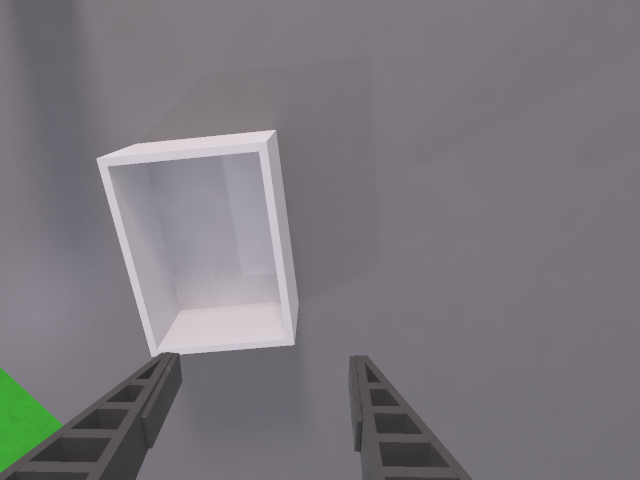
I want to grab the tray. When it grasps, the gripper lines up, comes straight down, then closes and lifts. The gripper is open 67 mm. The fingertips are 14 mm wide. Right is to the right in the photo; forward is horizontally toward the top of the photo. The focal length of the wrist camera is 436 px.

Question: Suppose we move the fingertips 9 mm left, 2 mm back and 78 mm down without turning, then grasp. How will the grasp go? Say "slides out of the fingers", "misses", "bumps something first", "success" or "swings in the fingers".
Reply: success
